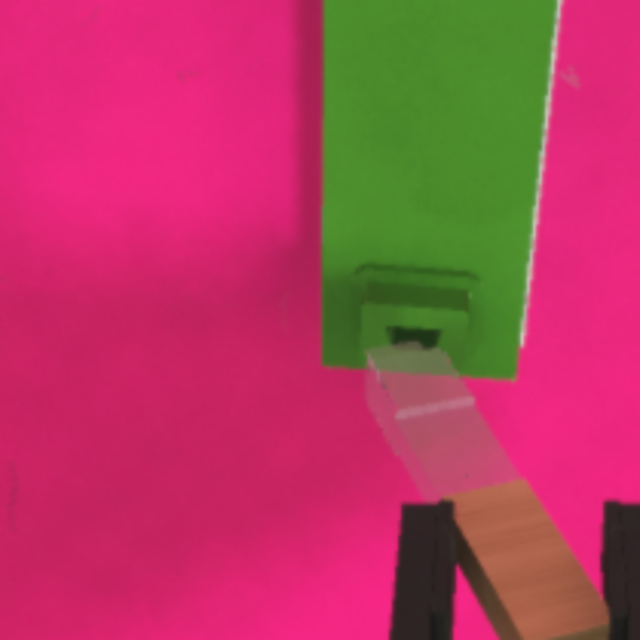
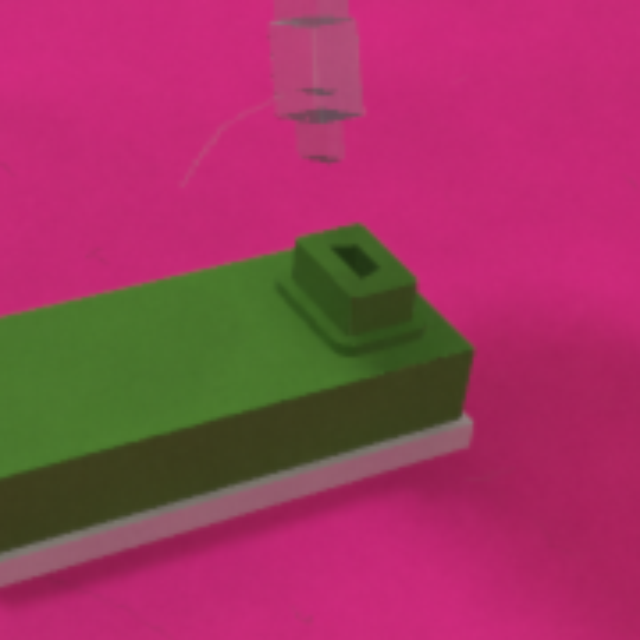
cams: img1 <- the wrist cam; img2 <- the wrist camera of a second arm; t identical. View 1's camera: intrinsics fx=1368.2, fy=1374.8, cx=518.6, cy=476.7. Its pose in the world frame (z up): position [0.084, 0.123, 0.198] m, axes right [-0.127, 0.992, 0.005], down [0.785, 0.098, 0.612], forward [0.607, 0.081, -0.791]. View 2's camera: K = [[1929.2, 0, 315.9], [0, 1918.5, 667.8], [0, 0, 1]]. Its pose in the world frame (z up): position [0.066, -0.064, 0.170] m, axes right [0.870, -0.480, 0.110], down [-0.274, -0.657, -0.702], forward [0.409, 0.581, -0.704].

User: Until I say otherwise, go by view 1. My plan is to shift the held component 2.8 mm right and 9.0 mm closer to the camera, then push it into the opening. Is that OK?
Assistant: Not yet. That move goes the wrong way. Tilt the held component's back end 23° left, pivoting on its tip. Shift the held component 2.8 mm right and 9.0 mm farther from the camera. Then slide it straight in.
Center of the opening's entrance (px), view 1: [413, 338]
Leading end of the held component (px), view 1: [391, 353]
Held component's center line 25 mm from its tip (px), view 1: [458, 466]
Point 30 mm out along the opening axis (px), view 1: [400, 461]
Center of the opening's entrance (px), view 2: [356, 259]
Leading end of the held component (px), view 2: [323, 158]
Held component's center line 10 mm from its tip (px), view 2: [316, 77]
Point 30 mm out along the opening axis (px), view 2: [386, 55]
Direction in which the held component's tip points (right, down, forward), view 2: [0.09, 0.90, 0.42]
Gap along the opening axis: 18.6 mm
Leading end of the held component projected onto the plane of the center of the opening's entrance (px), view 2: [307, 282]
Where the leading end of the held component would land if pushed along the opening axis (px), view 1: [400, 283]

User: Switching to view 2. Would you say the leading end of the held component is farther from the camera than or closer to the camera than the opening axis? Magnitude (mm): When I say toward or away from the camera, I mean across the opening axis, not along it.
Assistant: 7.2 mm closer
